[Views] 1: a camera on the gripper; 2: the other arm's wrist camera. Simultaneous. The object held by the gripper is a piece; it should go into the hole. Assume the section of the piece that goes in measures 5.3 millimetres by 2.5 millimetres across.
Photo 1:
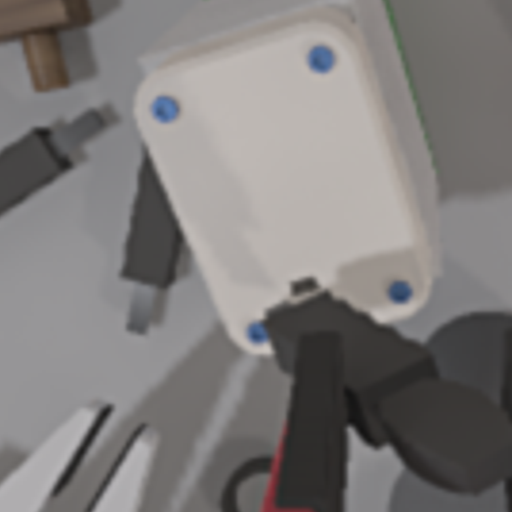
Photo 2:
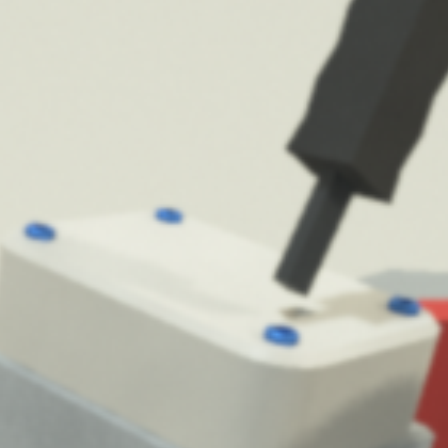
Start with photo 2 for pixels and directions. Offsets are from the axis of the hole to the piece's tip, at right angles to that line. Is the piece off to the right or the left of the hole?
It's off to the left.

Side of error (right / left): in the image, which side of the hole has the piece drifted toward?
Left

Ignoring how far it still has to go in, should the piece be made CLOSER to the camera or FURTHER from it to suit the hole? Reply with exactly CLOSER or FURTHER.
FURTHER

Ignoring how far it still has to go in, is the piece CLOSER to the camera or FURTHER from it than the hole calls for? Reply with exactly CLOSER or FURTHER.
CLOSER

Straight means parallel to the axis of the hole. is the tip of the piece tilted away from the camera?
no

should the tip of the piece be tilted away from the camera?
yes

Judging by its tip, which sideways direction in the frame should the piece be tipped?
Right

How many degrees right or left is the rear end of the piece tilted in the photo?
11° right.

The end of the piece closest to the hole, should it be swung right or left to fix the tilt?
It should be swung right.
